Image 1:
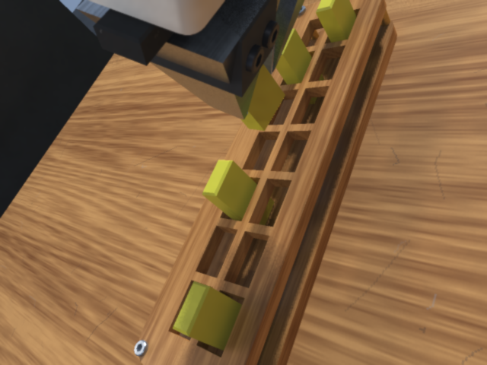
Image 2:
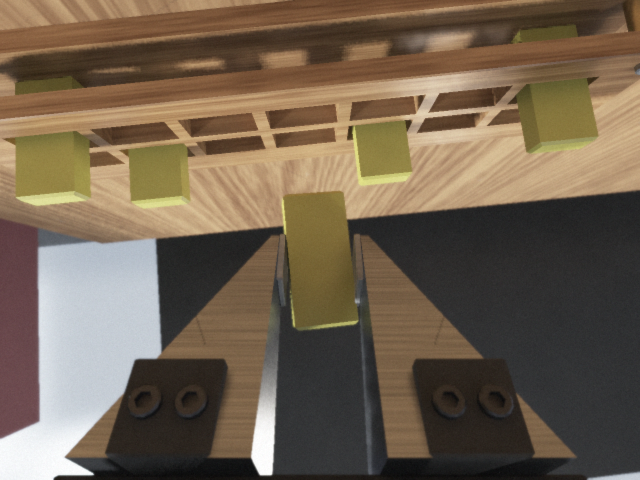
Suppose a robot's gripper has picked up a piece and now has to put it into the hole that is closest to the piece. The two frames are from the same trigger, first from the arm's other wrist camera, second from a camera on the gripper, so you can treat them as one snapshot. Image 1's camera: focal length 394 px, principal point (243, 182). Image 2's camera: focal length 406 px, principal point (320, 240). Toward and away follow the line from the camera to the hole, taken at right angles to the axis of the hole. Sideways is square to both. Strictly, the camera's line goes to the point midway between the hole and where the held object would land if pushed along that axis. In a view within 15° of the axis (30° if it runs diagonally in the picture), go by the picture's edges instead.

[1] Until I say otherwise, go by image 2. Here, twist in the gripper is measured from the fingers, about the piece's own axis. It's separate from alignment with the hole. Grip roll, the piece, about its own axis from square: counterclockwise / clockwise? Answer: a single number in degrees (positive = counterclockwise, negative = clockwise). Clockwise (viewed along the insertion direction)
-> -7
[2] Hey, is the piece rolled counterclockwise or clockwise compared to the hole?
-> clockwise
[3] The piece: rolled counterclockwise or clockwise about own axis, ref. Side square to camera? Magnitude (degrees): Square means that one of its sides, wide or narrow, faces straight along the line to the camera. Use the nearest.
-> clockwise, 8 deg
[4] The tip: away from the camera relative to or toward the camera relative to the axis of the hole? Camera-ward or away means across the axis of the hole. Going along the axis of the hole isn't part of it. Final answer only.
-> toward
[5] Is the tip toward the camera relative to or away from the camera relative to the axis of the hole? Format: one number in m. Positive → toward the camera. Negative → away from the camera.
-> 0.0036
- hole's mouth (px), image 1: (290, 150)
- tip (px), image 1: (268, 113)
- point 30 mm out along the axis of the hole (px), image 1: (255, 106)
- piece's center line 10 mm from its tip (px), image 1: (254, 96)
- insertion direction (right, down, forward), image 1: [0.54, 0.52, 0.67]
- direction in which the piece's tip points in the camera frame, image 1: [0.54, 0.52, 0.67]
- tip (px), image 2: (311, 195)
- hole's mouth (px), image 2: (303, 117)
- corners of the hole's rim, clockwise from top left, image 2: (264, 111), (339, 103), (337, 122), (270, 129)
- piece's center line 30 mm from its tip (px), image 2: (322, 300)
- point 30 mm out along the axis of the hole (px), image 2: (313, 212)
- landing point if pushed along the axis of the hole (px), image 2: (302, 111)
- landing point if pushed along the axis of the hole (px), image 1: (297, 151)
